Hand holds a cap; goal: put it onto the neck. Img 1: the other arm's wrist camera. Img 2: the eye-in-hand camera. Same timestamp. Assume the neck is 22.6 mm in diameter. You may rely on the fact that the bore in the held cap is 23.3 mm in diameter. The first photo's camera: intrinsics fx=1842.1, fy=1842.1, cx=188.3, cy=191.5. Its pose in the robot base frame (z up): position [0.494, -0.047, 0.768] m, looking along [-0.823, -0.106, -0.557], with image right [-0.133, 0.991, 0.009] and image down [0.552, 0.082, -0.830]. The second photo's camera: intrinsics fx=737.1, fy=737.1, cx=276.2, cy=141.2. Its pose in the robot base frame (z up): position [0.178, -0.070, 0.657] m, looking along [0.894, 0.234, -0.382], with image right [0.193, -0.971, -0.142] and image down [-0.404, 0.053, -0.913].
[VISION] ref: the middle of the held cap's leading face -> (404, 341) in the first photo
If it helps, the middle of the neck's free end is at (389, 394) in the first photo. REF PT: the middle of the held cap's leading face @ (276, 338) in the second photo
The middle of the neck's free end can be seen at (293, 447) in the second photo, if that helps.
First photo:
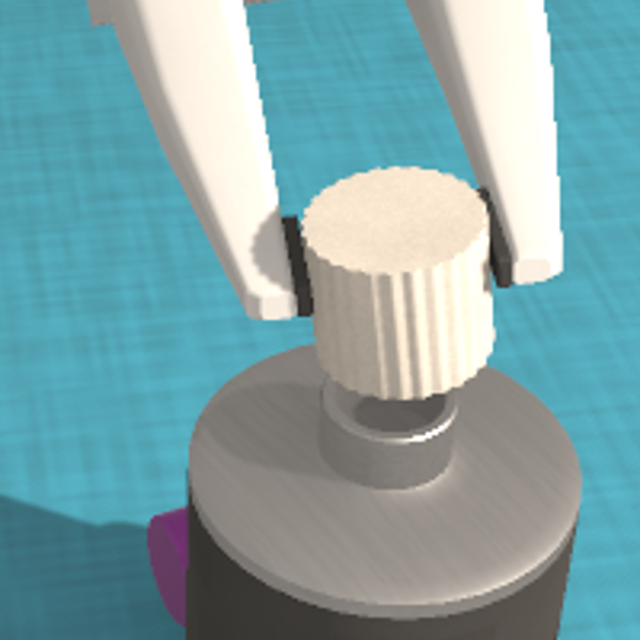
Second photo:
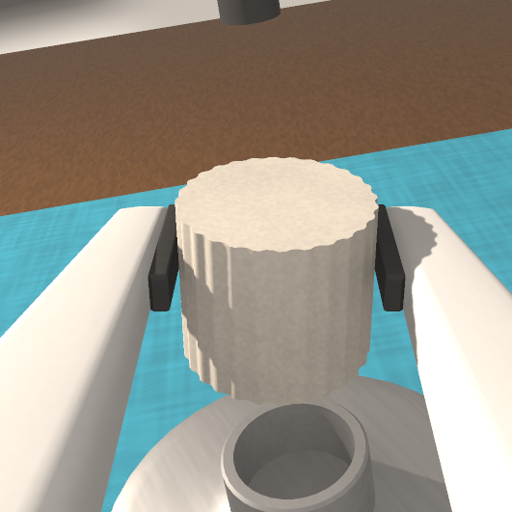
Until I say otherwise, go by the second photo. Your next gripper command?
Swing the cap's top 8° left, pivoting on its leading end. Move the cap 6 mm to the near side. Then push it straight on.
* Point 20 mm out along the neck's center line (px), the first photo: (398, 297)
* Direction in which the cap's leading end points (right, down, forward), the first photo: [0.13, 0.82, 0.55]
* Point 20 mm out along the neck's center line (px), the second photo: (274, 340)
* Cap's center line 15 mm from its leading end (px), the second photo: (276, 252)
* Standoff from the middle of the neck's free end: 16 mm
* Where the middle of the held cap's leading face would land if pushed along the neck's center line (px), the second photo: (290, 419)
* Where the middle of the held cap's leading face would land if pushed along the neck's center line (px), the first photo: (397, 418)
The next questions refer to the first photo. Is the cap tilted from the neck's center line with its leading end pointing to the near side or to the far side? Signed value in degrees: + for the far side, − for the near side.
1
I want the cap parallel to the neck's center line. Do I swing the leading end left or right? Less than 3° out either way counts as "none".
Left
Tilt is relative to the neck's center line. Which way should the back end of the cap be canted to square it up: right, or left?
It should be canted right.
